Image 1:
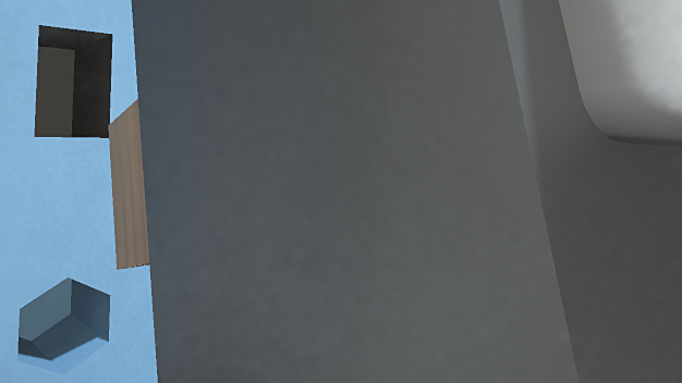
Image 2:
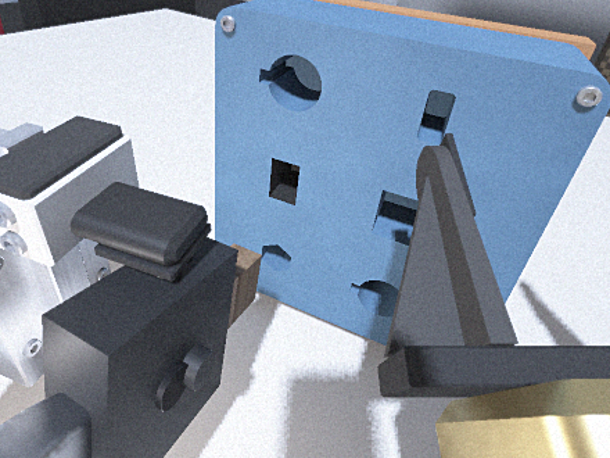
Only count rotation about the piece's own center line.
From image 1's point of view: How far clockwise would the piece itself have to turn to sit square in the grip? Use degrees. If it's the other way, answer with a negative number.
+1
